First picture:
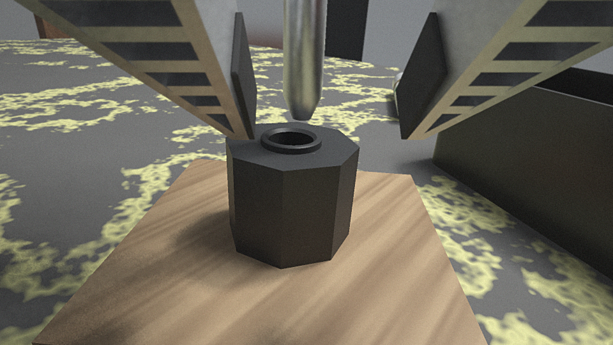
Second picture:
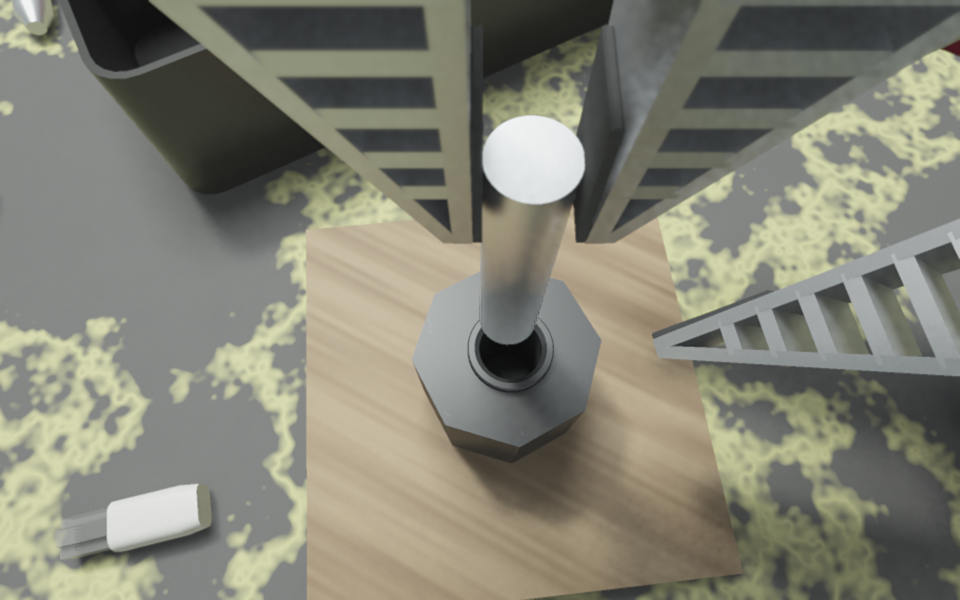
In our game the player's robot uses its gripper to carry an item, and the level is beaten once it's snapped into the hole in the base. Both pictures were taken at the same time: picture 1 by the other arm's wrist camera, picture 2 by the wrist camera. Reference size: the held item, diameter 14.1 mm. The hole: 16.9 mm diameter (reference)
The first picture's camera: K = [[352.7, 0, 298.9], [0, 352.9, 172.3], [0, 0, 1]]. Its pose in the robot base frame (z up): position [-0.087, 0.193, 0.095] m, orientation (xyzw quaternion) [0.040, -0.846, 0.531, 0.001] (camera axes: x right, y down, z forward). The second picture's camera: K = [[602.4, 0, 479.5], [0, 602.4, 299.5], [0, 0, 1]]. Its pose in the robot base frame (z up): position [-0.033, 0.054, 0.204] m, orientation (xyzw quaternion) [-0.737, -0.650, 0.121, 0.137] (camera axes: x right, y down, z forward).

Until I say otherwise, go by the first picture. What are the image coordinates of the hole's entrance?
(291, 136)
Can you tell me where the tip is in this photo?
(301, 117)
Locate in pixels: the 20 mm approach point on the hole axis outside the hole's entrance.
(293, 82)
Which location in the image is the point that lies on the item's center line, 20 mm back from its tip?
(303, 62)
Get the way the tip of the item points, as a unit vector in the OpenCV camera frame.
[-0.03, 0.90, 0.44]
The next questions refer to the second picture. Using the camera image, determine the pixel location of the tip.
(506, 327)
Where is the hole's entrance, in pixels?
(510, 347)
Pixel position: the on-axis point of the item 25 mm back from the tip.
(511, 292)
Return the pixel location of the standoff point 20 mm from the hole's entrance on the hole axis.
(514, 323)
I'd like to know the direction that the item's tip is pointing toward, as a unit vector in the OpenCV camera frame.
[-0.01, 0.35, 0.94]
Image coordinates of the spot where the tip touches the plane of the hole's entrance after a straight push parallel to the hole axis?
(505, 335)
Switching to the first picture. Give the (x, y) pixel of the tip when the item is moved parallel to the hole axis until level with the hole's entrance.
(300, 135)
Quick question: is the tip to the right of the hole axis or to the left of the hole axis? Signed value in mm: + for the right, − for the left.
4
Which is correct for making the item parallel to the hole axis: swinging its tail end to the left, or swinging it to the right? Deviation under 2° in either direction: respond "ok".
ok
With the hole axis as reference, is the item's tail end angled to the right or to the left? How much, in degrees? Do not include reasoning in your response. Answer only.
1.0° left
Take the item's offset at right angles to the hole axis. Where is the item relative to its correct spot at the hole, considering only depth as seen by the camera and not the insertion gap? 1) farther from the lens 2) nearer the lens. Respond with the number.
1
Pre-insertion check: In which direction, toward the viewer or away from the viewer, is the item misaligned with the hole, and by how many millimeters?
Away from the viewer, 1 mm
